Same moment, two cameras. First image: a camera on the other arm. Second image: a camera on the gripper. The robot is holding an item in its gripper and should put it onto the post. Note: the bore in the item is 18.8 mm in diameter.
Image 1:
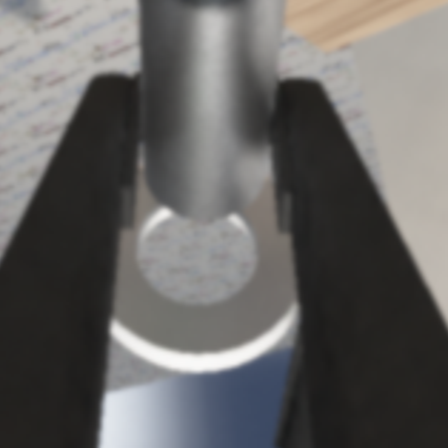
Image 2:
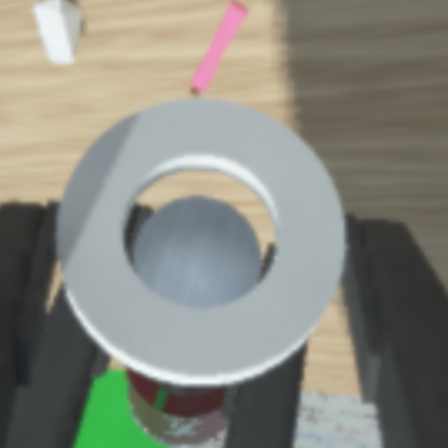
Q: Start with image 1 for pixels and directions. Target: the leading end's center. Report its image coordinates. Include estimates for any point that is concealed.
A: (197, 246)

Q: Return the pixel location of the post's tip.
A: (204, 167)

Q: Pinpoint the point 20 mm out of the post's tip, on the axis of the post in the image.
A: (200, 240)

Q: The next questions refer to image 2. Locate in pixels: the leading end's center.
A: (199, 241)

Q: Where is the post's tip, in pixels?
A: (197, 256)

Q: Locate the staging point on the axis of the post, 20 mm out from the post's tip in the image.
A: (202, 207)

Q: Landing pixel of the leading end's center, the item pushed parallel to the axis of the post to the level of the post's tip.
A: (195, 278)

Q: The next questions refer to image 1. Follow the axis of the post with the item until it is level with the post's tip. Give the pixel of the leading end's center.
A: (199, 185)

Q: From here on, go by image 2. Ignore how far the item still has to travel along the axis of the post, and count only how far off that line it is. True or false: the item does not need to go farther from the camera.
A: False

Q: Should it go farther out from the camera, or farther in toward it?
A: Farther out from the camera, 3 mm.

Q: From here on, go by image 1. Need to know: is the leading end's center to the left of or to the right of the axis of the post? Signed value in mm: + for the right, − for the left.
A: -1
